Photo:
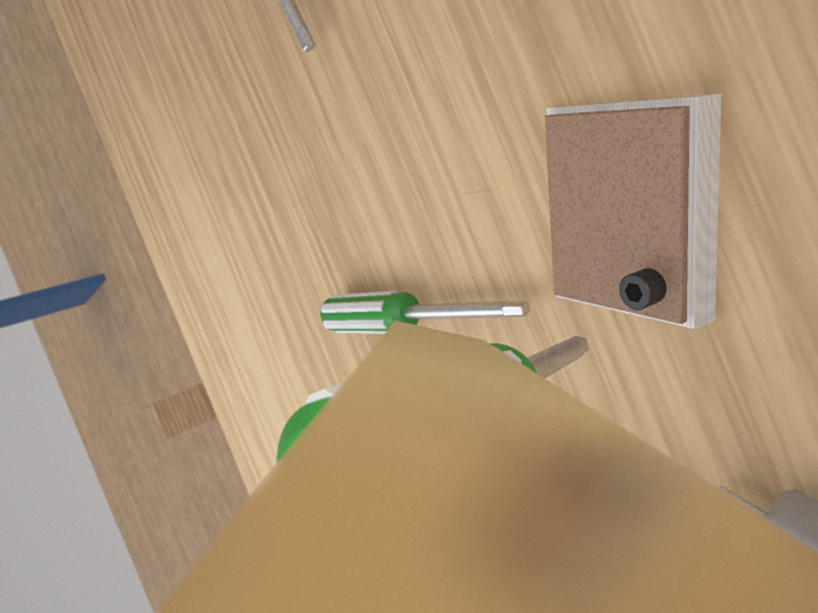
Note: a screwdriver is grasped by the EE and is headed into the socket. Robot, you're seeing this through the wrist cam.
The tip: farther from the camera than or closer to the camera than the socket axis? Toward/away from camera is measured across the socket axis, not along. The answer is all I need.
Farther

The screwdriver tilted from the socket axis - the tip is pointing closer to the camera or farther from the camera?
Farther

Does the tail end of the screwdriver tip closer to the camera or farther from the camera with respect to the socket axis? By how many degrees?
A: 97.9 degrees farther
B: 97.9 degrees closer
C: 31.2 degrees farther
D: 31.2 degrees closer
D

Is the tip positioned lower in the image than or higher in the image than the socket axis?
Lower

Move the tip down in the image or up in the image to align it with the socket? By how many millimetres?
9.0 mm up

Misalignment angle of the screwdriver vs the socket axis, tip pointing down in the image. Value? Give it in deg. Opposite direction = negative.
0.0

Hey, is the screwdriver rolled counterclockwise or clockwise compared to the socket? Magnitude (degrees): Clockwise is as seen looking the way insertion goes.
10.2 degrees clockwise
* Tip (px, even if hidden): (579, 345)
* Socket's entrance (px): (633, 292)
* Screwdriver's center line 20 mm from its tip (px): (563, 354)
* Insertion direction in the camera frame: [0.81, -0.27, 0.52]
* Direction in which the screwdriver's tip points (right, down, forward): [0.47, -0.07, 0.88]
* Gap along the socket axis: 29.4 mm
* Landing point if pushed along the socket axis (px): (636, 320)
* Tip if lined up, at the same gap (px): (575, 316)
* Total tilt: 31.2 degrees
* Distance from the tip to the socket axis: 9.8 mm
